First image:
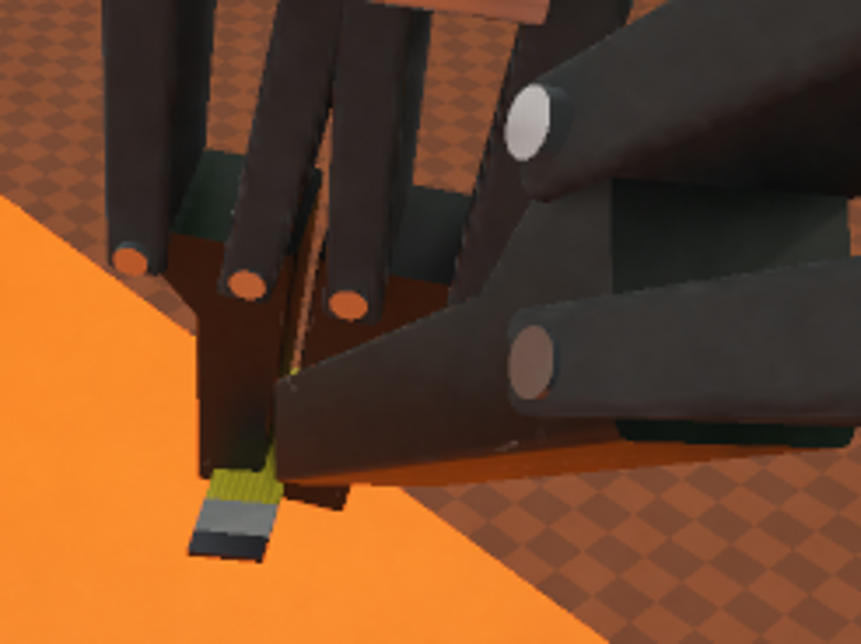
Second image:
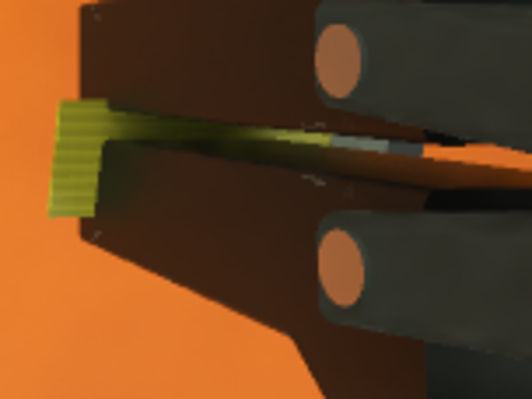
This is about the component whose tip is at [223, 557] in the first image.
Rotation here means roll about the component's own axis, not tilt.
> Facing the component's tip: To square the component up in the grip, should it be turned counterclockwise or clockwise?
Clockwise

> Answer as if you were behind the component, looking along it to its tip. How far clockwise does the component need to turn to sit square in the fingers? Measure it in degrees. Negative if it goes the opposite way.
-14.4

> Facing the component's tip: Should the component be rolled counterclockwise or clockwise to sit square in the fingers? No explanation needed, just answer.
Clockwise
